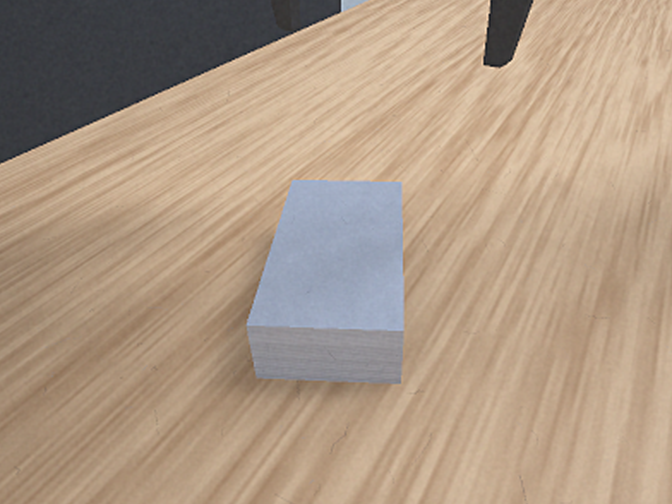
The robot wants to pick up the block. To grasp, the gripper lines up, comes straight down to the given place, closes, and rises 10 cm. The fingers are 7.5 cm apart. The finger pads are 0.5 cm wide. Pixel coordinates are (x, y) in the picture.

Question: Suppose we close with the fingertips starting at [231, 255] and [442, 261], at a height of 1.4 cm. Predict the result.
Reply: It's held firmly, and lifts cleanly.
